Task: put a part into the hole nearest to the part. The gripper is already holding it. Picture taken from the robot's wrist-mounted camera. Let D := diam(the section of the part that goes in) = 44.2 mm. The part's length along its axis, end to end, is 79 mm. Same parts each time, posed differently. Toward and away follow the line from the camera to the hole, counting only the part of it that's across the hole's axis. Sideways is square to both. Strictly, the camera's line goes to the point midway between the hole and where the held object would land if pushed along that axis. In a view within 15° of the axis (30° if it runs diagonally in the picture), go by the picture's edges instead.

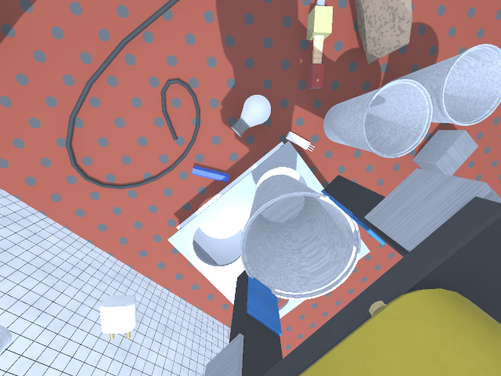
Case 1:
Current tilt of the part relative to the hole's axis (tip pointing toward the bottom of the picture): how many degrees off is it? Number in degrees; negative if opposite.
-2.3
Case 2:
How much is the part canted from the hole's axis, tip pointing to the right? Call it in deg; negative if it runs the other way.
5.2
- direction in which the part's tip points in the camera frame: [0.01, -0.24, 0.97]
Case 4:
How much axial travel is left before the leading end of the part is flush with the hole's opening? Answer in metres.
Can't tell exactly at this size: probably 0.014 to 0.036 m. A closer look would settle it.

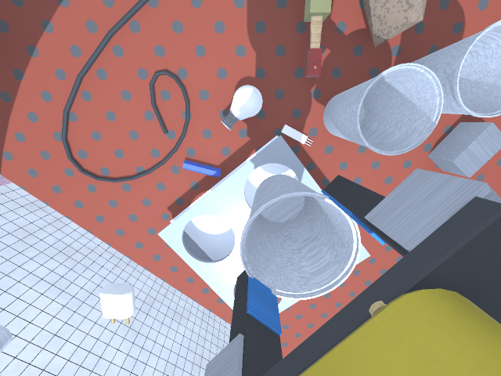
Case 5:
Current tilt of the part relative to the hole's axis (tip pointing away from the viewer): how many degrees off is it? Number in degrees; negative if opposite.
0.0
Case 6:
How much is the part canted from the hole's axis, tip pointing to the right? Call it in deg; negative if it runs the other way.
0.0
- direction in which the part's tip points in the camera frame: [0.01, -0.24, 0.97]
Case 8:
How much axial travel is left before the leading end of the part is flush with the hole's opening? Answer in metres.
Can't tell exactly at this size: probably 0.005 to 0.026 m. A closer look would settle it.
